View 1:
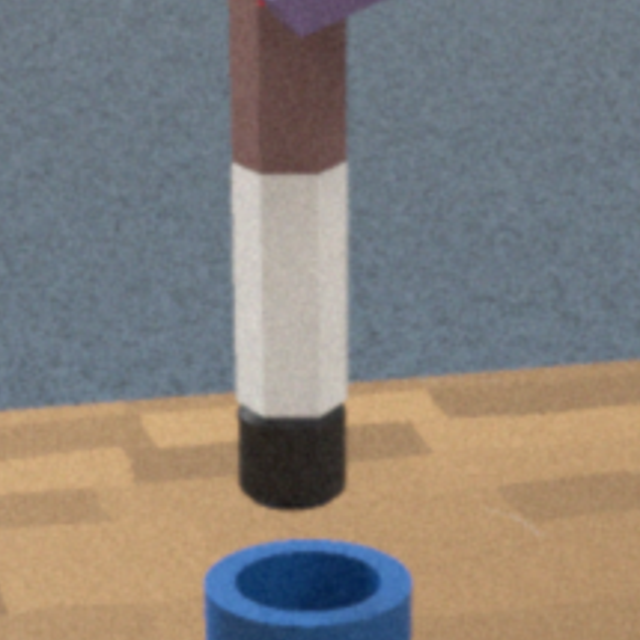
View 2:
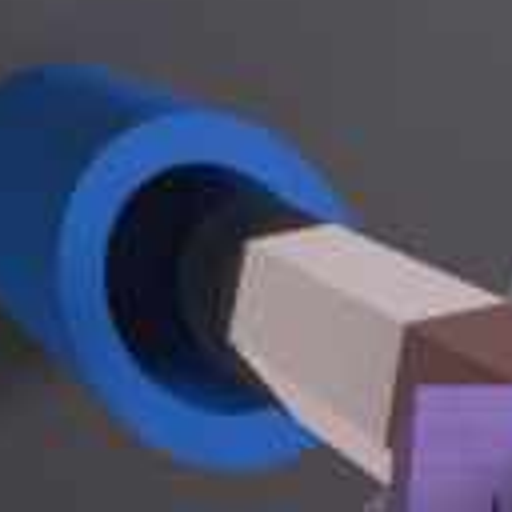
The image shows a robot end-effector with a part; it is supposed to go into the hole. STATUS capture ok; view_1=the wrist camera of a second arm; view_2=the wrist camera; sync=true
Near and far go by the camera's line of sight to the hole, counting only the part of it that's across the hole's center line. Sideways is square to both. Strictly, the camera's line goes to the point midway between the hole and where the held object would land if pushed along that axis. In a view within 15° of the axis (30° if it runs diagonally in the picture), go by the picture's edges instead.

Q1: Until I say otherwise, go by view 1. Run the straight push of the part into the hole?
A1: Yes. It's lined up and straight, so push it straight in.
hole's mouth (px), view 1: [308, 580]
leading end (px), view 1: [292, 494]
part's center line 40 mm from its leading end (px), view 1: [288, 84]
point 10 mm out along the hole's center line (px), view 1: [307, 487]
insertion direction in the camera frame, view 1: [0.00, 0.90, 0.44]
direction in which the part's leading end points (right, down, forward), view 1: [0.00, 0.90, 0.44]
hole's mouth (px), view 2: [214, 286]
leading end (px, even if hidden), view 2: [260, 288]
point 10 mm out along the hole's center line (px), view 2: [264, 317]
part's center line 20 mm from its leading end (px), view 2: [384, 360]
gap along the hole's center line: 9.5 mm
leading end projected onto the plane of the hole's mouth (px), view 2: [213, 260]
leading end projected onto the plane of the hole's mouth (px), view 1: [293, 582]
